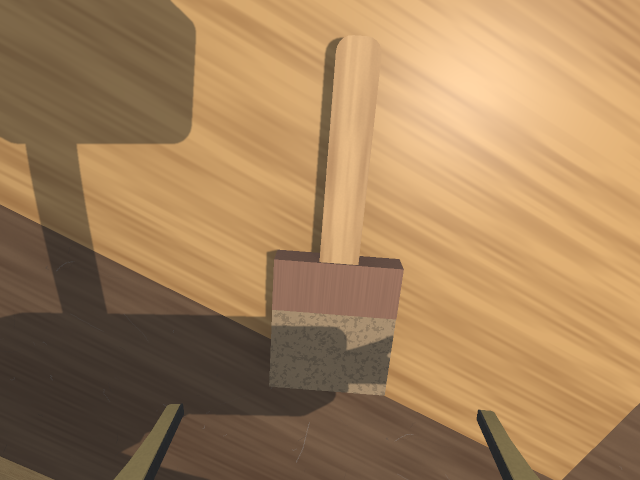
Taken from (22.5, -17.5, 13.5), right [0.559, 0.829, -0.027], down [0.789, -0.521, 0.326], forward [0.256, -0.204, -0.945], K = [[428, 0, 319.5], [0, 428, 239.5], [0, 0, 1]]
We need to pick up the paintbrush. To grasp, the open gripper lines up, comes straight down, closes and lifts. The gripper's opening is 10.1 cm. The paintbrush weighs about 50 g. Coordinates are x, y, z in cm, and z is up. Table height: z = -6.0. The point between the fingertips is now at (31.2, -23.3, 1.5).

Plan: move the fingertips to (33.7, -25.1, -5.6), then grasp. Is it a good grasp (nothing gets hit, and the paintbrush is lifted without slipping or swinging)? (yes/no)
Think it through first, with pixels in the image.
Open fingertips: (233, 363) and (426, 366)
Their height above the table: 0.4 cm
Way in: clear.
The fingers overlap it by 0.8 cm from their tips.
Width at the pads: 5.9 cm
Once gripped, the pads press on it head-on.
Weight: about 50 g
Center of mass: (337, 273), 5.3 cm horizontally from the middle of where it's gripped
The pads can hold that.
Answer: yes
